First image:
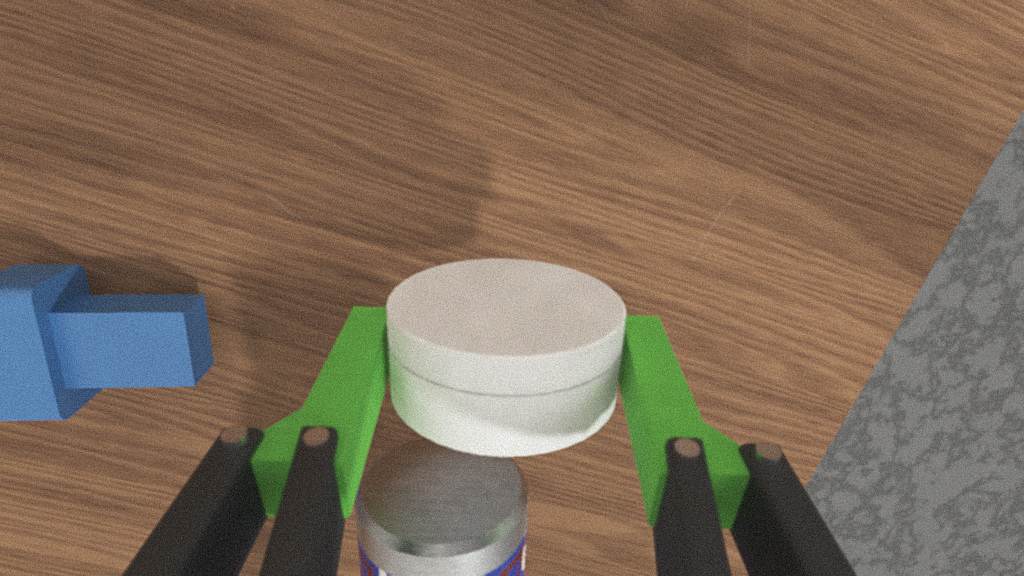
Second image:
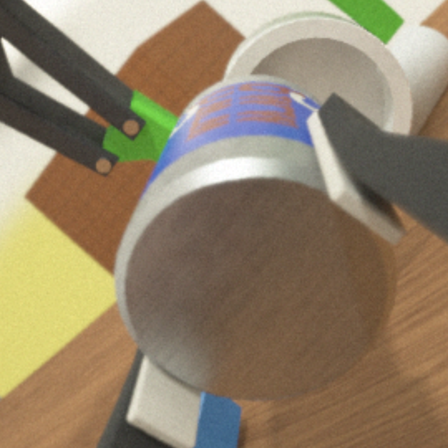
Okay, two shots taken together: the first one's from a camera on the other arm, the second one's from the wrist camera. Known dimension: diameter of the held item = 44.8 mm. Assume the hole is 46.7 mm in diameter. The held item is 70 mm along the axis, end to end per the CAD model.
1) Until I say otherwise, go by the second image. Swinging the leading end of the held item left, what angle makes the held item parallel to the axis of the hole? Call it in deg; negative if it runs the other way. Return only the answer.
0
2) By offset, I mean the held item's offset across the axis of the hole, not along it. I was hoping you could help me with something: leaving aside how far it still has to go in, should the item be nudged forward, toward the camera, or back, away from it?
forward
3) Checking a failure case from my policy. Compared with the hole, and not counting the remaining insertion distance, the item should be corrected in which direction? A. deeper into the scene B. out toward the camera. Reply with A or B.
B
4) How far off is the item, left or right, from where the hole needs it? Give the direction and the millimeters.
18.5 mm left
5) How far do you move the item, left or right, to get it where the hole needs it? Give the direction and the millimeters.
18.5 mm right
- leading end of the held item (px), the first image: [442, 483]
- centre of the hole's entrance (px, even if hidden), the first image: [503, 385]
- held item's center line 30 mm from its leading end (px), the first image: [443, 569]
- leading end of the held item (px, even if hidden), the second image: [255, 158]
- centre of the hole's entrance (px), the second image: [316, 116]
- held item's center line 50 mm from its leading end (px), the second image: [256, 242]
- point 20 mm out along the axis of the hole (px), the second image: [323, 135]
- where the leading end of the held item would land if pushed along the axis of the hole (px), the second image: [255, 134]
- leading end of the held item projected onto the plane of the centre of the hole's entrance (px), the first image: [441, 408]
